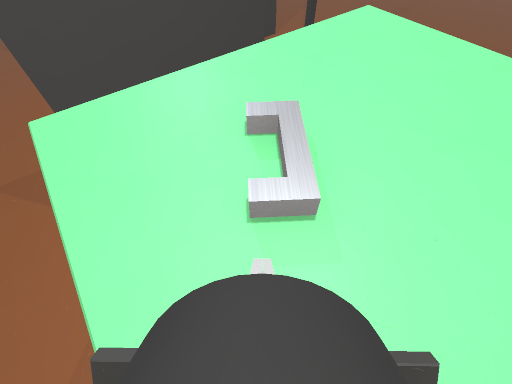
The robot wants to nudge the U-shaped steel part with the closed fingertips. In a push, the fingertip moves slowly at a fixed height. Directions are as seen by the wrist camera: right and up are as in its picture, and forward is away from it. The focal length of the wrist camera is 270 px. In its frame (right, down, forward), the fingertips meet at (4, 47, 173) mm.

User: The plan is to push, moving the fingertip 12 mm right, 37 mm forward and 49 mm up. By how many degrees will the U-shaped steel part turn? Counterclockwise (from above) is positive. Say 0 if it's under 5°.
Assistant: 0
